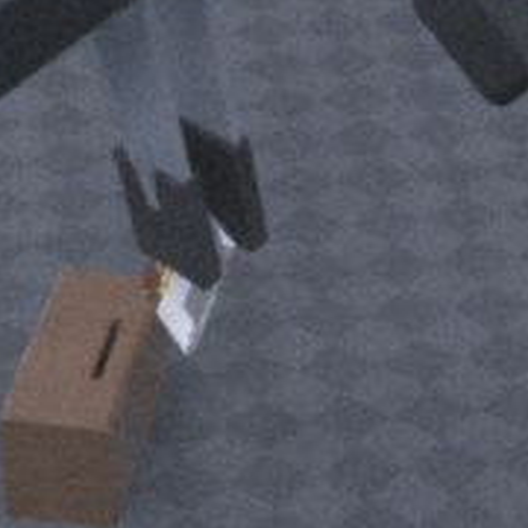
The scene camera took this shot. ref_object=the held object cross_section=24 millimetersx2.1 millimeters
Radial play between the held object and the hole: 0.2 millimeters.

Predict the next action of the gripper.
Swing the held object's top 19.0° left, pivoting on its lower end. Roll it 40.6° clockwise, as seen from its top. Move the held object 14.4 mm left and 4.6 mm toward the camera. Then guide it straight in.
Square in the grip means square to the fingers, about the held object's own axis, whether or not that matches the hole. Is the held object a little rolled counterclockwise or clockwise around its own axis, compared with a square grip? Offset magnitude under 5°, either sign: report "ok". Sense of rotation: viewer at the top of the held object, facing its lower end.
Clockwise
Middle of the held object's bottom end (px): (166, 321)
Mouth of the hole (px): (106, 348)
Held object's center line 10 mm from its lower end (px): (178, 288)
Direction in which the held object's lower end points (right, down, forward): [-0.27, 0.71, 0.65]
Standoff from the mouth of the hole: 3.9 mm
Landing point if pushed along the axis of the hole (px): (166, 334)
